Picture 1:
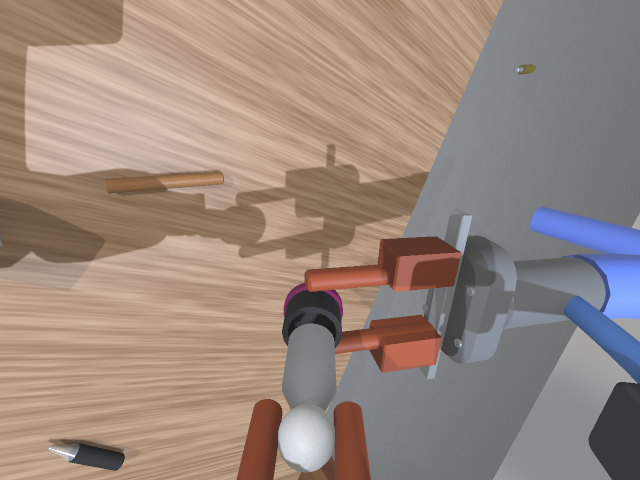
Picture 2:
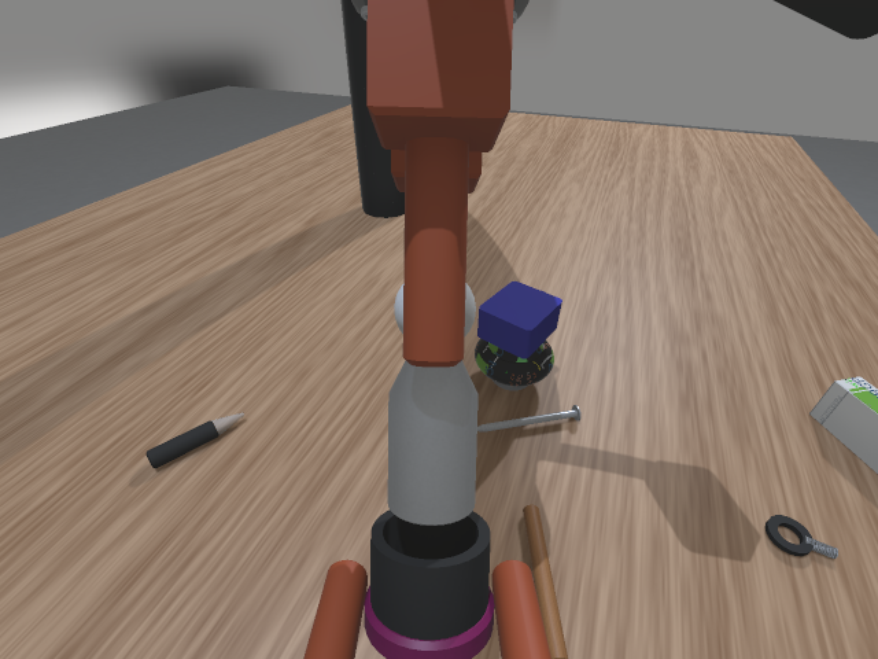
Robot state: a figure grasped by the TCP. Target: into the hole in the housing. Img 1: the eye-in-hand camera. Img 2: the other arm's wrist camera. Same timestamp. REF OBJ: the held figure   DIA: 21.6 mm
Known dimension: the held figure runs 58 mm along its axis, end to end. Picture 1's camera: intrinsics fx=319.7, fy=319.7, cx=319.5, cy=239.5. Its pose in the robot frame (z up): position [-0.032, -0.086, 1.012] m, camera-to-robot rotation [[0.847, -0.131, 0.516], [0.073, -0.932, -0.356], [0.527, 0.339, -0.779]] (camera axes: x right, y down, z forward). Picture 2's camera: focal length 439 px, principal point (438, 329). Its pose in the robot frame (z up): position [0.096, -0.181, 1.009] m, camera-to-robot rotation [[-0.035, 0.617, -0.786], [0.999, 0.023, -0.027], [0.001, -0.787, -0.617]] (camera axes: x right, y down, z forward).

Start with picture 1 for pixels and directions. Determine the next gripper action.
It's lined up and straight, so slide it straight in.
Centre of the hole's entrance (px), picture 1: (312, 332)
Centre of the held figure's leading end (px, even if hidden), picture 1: (311, 342)
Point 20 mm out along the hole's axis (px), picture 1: (310, 361)
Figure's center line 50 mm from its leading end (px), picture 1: (306, 441)
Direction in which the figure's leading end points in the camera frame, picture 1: [0.01, -0.36, 0.93]
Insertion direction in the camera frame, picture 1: [0.01, -0.36, 0.93]
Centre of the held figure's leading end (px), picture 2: (431, 503)
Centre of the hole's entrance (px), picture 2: (430, 529)
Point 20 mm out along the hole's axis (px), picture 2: (432, 452)
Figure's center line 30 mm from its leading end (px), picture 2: (433, 384)
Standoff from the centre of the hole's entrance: 7 mm
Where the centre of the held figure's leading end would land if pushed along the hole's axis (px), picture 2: (430, 529)
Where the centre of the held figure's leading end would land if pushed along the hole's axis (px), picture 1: (312, 332)

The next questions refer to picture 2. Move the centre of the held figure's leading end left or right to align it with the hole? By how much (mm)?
0 mm
